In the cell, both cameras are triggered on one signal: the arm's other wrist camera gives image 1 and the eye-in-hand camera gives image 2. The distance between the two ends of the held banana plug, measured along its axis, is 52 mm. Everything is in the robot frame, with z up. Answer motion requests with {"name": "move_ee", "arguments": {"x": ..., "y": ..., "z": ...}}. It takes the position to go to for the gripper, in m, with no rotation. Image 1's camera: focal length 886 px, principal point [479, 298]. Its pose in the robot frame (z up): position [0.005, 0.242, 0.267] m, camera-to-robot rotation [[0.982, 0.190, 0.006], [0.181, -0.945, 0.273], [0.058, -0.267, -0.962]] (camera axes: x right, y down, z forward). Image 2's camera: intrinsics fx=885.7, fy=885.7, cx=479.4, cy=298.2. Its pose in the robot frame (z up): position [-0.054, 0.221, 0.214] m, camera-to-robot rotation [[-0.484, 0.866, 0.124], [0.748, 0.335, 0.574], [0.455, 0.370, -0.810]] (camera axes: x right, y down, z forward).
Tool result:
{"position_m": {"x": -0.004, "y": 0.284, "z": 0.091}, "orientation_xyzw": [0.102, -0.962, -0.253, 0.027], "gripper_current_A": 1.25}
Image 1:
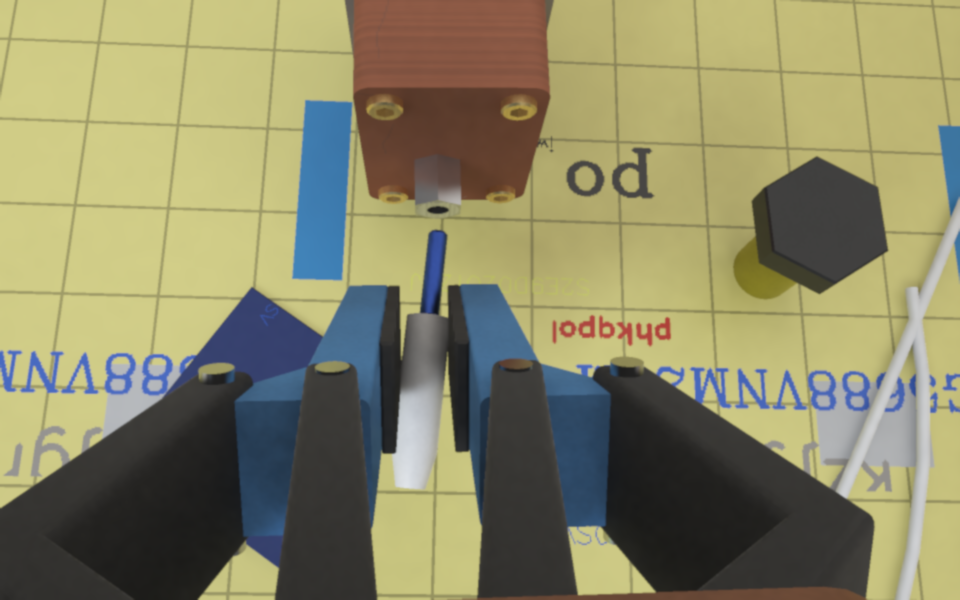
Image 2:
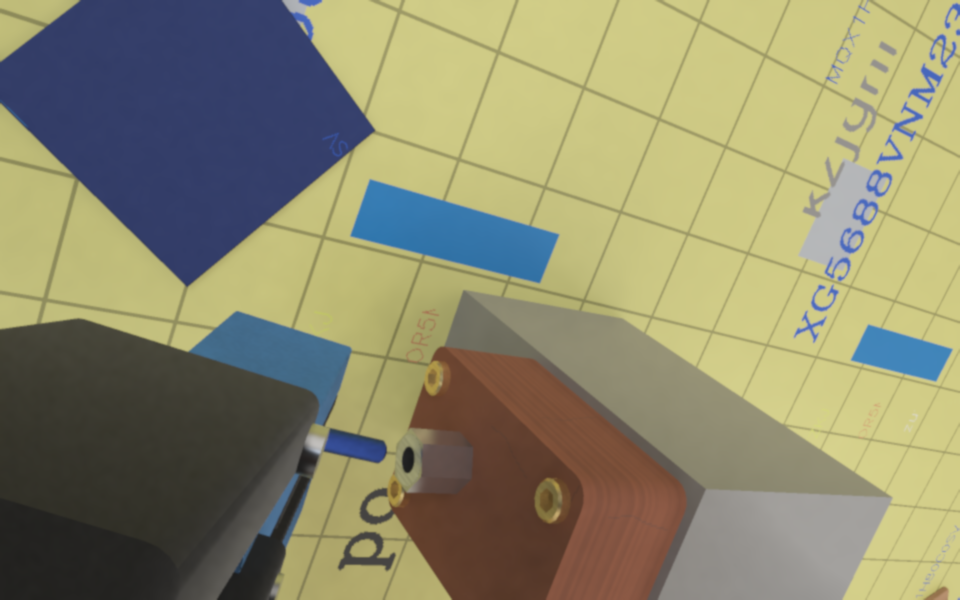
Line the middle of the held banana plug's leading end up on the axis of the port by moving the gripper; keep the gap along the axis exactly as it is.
{"name": "move_ee", "arguments": {"x": -0.004, "y": 0.284, "z": 0.093}}

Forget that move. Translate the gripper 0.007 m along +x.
{"name": "move_ee", "arguments": {"x": 0.003, "y": 0.284, "z": 0.091}}
